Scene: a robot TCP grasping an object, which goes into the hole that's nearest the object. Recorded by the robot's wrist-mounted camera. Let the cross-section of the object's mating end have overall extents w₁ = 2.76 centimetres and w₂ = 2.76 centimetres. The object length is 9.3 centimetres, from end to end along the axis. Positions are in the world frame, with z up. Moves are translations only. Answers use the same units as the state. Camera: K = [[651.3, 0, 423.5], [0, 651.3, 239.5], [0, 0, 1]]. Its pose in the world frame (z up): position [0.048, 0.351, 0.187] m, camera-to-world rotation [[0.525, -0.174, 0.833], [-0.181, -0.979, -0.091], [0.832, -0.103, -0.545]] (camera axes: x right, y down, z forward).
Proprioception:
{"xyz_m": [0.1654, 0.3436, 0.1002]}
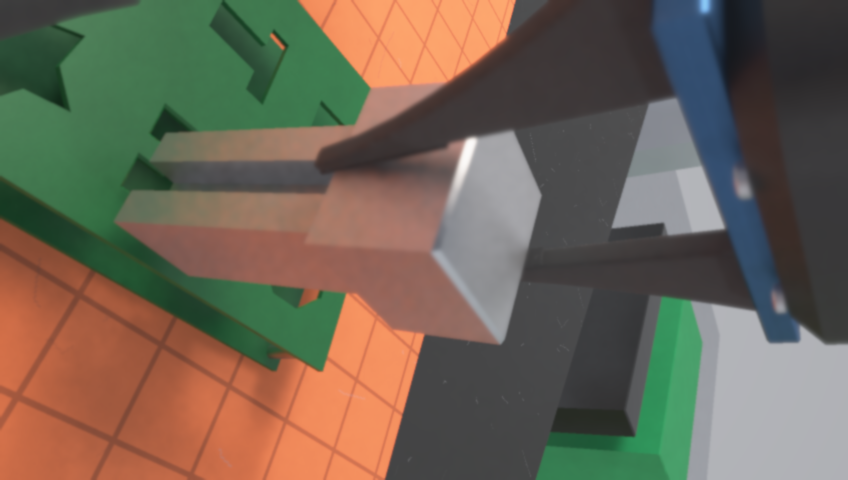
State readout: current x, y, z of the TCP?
[0.1654, 0.3436, 0.1002]
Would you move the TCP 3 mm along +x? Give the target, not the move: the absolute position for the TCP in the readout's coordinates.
[0.1684, 0.3436, 0.1002]
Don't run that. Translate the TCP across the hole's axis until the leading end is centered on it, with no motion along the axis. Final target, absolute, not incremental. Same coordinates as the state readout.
[0.1786, 0.3528, 0.1002]
